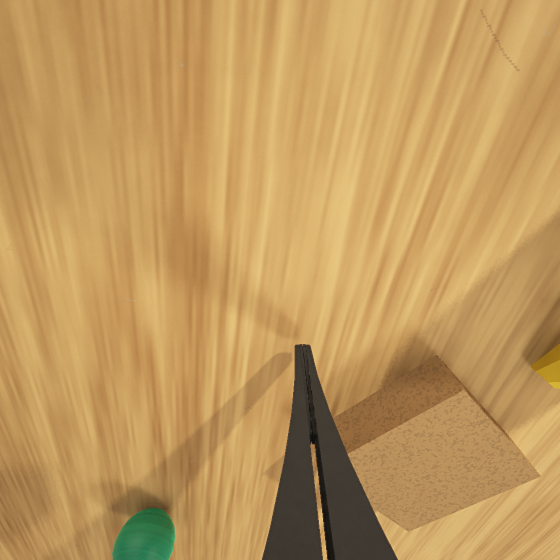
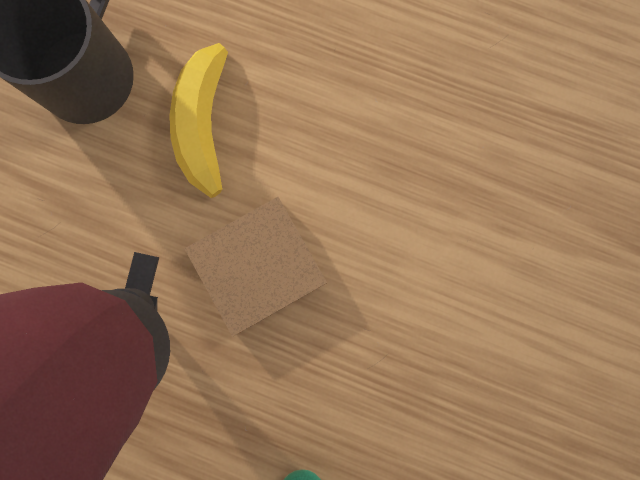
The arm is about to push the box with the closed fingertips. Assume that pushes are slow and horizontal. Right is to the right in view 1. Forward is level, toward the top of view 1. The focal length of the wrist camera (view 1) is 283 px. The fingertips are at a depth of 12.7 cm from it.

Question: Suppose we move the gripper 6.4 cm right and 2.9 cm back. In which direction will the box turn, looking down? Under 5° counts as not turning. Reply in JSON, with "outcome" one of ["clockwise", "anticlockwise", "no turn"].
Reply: {"outcome": "clockwise"}
